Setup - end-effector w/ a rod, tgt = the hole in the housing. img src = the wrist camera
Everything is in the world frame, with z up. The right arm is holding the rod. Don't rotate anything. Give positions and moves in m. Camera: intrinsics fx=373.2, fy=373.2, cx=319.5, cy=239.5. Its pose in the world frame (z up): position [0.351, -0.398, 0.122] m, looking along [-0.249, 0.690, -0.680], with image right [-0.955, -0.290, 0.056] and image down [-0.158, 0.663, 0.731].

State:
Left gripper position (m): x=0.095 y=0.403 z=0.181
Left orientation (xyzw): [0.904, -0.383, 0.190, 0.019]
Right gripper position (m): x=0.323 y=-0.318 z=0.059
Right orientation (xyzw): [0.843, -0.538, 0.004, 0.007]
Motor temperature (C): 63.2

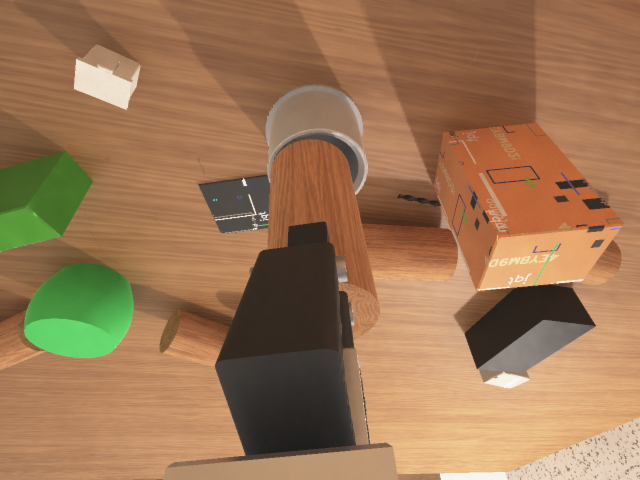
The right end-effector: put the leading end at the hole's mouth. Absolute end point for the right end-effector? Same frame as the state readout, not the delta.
x=0.320 y=-0.317 z=0.056
